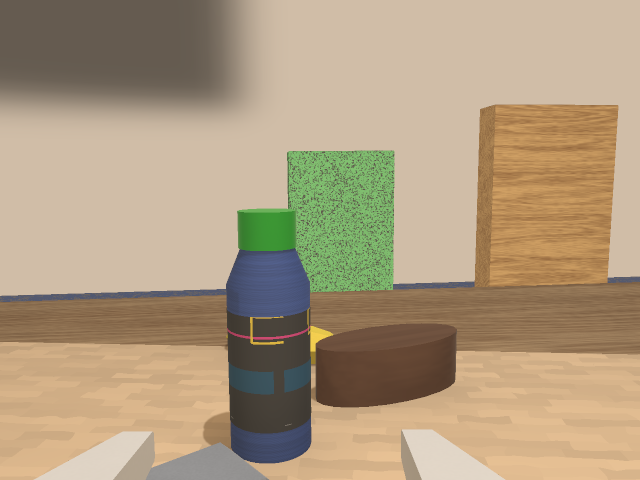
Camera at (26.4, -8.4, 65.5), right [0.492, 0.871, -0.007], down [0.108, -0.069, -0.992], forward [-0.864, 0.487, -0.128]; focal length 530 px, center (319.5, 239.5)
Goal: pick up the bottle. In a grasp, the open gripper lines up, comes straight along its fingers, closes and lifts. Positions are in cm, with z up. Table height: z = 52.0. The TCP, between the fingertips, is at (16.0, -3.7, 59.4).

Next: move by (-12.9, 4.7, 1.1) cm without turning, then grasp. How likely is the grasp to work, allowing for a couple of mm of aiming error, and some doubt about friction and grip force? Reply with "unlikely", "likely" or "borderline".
borderline

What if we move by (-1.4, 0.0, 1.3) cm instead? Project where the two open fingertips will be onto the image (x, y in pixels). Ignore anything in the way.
(139, 369) and (367, 367)

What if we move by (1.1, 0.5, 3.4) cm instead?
(183, 306) and (455, 304)

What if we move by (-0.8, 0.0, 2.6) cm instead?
(141, 323) and (381, 321)
